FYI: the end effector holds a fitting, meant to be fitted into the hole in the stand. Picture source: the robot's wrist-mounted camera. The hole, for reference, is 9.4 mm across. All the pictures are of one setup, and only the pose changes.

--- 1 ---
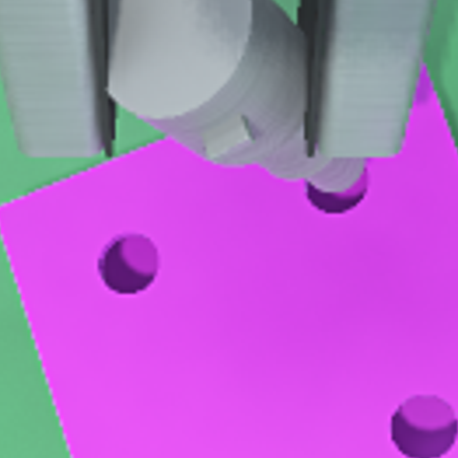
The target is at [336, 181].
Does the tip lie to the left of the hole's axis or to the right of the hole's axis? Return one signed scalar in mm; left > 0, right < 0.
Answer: -0.8
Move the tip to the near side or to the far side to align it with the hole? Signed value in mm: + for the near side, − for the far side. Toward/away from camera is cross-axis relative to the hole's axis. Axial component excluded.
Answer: -1.9
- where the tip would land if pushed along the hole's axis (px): [345, 192]

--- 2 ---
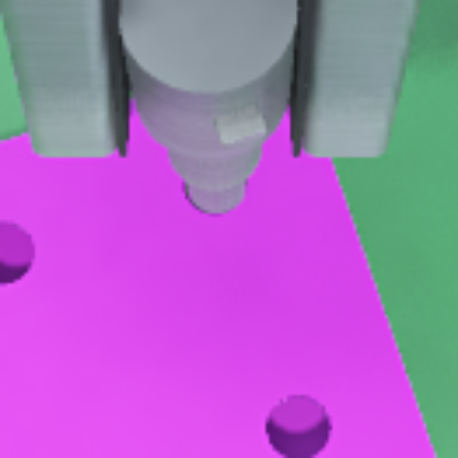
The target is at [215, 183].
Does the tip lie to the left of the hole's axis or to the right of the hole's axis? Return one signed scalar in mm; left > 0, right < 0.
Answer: -0.2
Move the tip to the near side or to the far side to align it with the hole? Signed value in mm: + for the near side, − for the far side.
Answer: -4.4
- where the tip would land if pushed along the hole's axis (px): [216, 213]

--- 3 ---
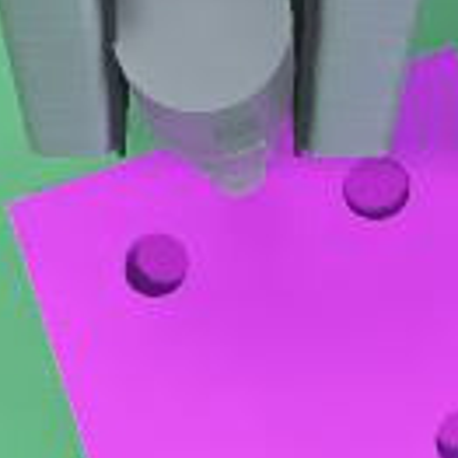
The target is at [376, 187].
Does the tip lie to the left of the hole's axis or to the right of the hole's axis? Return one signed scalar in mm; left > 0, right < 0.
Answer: 18.9
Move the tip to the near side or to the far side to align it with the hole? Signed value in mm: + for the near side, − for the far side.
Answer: 1.3
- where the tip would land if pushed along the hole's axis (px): [240, 184]
